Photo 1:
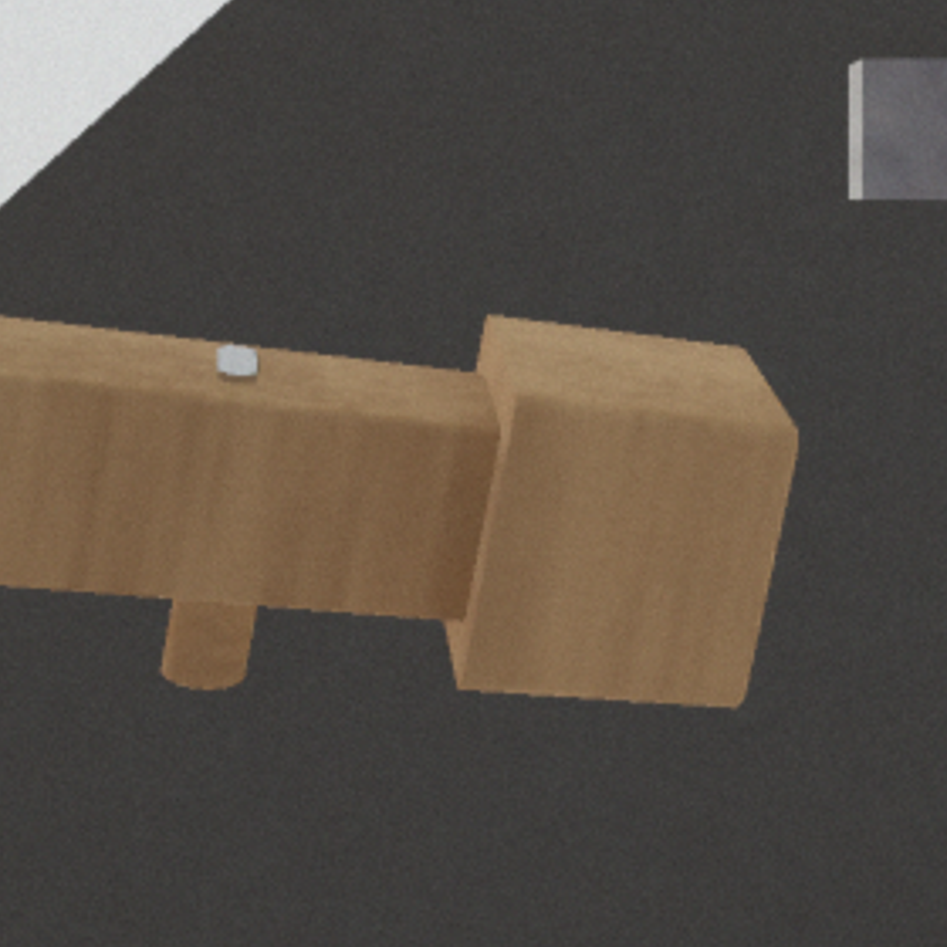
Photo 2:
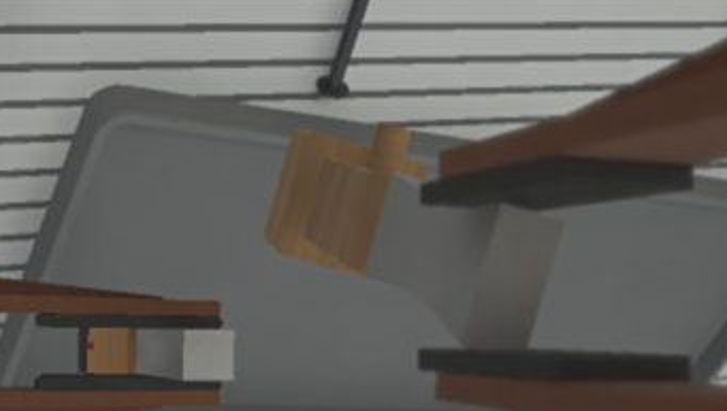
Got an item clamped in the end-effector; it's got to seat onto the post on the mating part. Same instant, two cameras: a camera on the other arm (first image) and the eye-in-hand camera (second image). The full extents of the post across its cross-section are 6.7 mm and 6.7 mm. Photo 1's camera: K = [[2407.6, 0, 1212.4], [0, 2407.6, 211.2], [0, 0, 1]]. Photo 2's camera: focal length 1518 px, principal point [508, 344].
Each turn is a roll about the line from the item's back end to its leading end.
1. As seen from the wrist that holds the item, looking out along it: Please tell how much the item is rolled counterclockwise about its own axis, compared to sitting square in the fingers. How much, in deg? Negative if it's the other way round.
-14
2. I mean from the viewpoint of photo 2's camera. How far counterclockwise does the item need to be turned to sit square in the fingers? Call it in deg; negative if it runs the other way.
14
